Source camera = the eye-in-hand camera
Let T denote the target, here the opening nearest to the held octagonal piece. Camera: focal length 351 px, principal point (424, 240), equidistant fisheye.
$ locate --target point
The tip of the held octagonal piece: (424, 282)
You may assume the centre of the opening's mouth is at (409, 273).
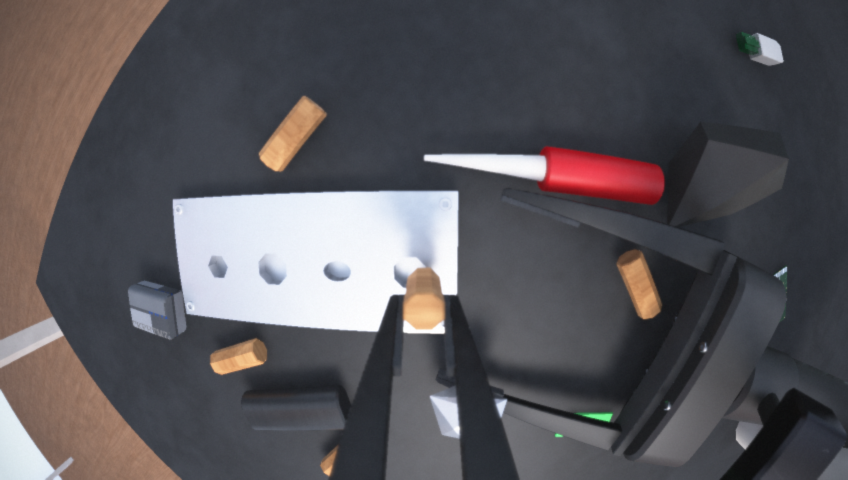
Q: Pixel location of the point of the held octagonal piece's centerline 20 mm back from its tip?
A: (424, 297)
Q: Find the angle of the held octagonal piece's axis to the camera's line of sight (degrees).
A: 16
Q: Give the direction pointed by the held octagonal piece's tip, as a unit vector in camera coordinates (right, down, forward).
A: [0.00, -0.16, 0.99]
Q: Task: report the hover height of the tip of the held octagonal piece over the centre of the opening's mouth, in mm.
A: 10.2
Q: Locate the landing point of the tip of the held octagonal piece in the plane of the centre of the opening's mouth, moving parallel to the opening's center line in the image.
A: (425, 276)
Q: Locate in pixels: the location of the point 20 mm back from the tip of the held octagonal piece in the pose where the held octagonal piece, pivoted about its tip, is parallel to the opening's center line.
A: (421, 297)
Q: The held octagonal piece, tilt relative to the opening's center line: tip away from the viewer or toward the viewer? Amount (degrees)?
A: 1° away
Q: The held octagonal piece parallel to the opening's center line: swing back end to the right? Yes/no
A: no
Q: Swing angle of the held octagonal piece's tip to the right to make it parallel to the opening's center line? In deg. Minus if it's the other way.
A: +2
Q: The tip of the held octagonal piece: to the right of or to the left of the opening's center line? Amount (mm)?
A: 7.2 mm right
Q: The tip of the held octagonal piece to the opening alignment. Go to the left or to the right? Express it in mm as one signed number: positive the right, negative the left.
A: -7.2
